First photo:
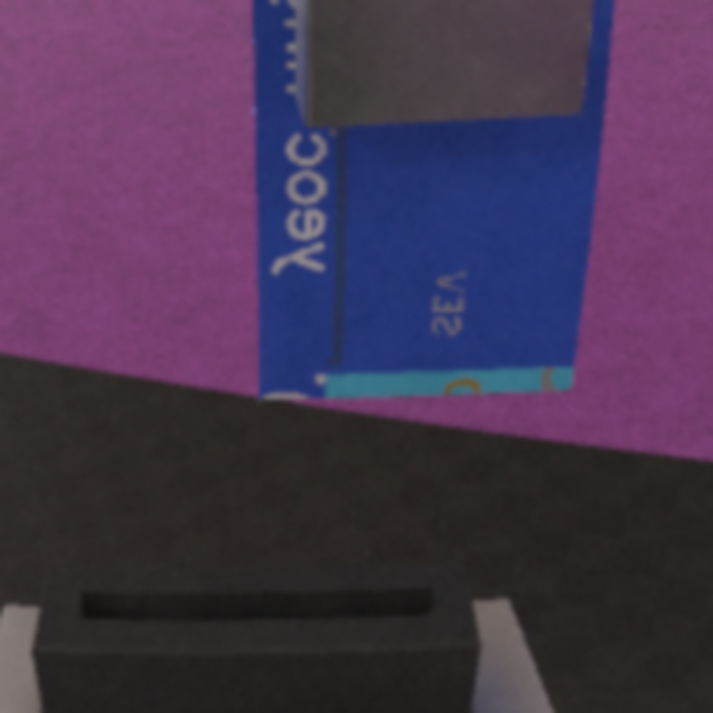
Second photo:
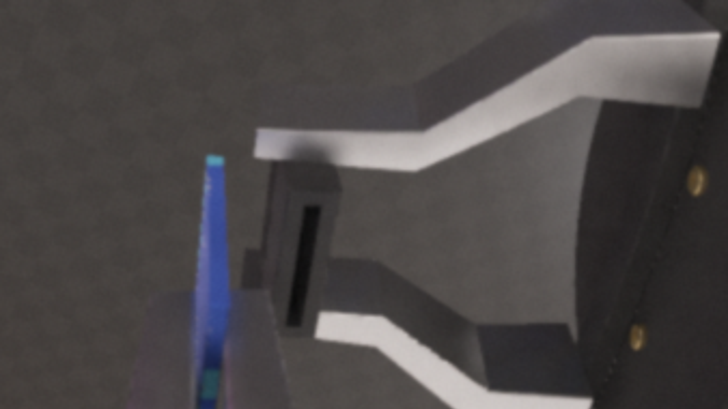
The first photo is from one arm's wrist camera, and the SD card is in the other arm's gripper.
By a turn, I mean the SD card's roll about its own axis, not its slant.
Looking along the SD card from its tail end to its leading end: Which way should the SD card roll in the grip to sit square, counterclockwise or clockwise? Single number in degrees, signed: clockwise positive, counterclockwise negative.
-5
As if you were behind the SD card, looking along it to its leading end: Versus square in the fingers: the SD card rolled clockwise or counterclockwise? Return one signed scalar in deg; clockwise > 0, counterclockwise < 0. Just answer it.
5
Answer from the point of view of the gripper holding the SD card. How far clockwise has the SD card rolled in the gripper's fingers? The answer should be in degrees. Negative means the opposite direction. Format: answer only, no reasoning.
5
